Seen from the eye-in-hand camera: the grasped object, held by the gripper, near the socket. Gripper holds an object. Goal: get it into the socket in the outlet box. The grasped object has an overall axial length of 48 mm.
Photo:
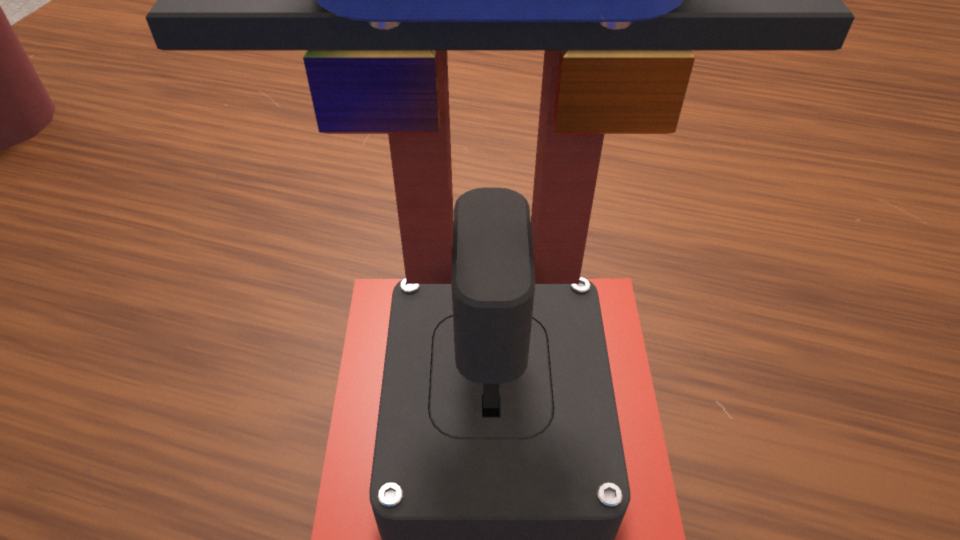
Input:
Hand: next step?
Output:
It's lined up and straight, so slide it straight in.
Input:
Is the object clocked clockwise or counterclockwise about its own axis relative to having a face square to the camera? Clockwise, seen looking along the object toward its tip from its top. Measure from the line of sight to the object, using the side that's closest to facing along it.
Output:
Counterclockwise
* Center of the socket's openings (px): (490, 371)
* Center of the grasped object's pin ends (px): (490, 364)
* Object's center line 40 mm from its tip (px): (492, 265)
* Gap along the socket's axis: 0.3 cm
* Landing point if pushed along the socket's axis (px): (489, 370)
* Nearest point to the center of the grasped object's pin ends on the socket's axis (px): (490, 364)
